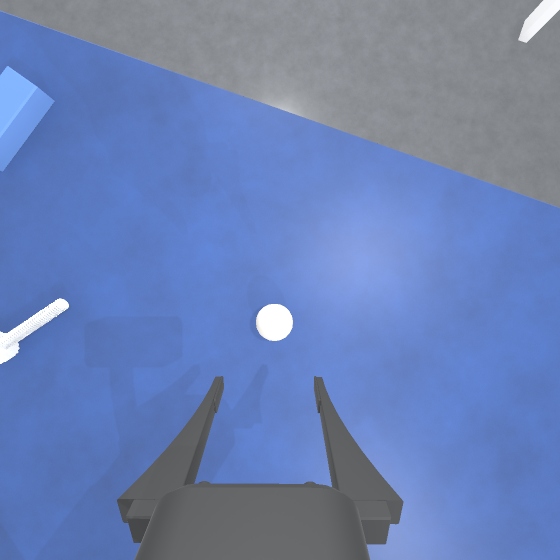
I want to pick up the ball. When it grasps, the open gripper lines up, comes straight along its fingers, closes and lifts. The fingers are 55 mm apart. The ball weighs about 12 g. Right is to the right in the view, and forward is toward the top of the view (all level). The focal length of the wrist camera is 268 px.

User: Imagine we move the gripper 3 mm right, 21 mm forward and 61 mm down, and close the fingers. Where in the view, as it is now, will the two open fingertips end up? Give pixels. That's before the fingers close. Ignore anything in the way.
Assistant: [242, 331] and [308, 331]

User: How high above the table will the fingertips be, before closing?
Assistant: 38 mm

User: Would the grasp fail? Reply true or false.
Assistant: true
